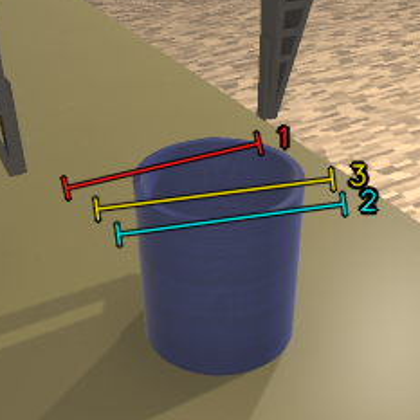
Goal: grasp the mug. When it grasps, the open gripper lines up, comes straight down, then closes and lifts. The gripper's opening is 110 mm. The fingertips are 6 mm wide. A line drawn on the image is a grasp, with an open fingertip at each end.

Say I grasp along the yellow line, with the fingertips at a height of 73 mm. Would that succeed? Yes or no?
Yes
